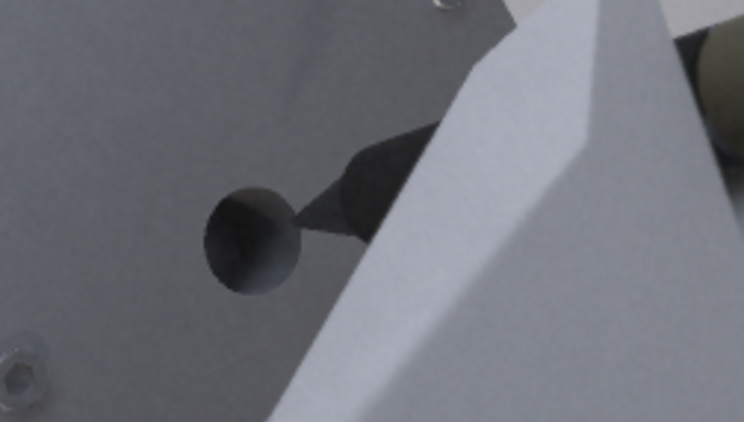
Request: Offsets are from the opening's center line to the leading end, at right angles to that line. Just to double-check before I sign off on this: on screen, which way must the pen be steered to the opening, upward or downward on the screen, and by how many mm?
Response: Downward, 0.7 mm

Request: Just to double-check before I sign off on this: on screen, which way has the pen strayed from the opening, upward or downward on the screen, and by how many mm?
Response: Upward, 0.7 mm
